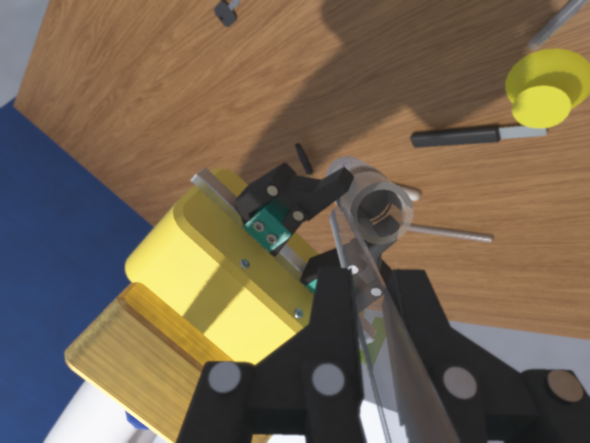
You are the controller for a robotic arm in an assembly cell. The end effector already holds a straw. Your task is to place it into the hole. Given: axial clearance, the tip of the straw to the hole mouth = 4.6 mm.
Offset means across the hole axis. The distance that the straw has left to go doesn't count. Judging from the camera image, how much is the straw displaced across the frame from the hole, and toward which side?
15.2 mm toward the left
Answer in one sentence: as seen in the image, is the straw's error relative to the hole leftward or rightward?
Its error is leftward.
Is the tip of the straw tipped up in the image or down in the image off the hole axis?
Up
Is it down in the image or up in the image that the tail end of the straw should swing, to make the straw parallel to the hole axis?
Up
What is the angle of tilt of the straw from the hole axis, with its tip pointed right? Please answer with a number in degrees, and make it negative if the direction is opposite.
1
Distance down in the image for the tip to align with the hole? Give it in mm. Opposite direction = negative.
-0.3
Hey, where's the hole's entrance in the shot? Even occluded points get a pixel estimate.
(381, 213)
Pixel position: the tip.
(340, 217)
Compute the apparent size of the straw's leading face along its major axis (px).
22 px
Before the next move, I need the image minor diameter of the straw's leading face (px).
21 px
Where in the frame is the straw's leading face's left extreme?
(329, 217)
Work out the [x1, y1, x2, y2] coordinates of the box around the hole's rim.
[357, 189, 406, 237]
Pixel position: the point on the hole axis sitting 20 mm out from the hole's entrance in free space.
(395, 227)
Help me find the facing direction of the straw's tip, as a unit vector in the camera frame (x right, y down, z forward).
[0.02, -0.27, 0.96]
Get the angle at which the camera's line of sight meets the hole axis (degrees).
17 degrees
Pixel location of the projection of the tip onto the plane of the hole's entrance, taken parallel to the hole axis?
(339, 214)
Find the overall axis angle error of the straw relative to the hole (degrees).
2 degrees
